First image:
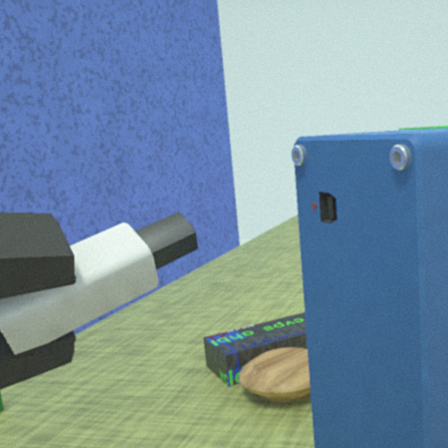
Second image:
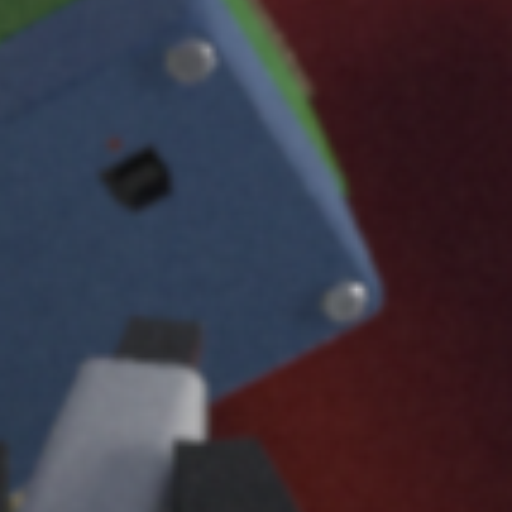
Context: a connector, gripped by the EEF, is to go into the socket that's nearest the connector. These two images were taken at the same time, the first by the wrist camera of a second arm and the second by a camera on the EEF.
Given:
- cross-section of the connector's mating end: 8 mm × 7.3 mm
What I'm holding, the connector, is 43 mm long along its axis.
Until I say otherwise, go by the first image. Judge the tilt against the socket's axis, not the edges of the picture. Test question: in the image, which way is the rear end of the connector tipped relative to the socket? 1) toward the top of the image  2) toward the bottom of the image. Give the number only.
2
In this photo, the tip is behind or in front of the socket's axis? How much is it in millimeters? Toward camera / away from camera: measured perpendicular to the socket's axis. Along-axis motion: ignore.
In front, 3.5 mm
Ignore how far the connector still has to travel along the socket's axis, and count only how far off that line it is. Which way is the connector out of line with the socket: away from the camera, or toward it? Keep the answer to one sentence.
It is out of line toward the camera.
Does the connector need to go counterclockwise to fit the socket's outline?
Yes
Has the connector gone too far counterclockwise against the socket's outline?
No
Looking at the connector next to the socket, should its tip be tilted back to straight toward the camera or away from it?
Its tip should be tilted back away from the camera.
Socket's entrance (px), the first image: (328,207)
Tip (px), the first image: (189,231)
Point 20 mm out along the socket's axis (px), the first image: (268,217)
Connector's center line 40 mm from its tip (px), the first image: (13,315)
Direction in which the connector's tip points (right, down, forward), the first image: [0.73, -0.43, 0.53]
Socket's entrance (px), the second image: (139,181)
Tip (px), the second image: (167,343)
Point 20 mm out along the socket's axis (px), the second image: (143,238)
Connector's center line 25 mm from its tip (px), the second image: (114,484)
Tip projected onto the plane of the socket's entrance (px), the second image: (153,199)
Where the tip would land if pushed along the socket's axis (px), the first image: (335,208)
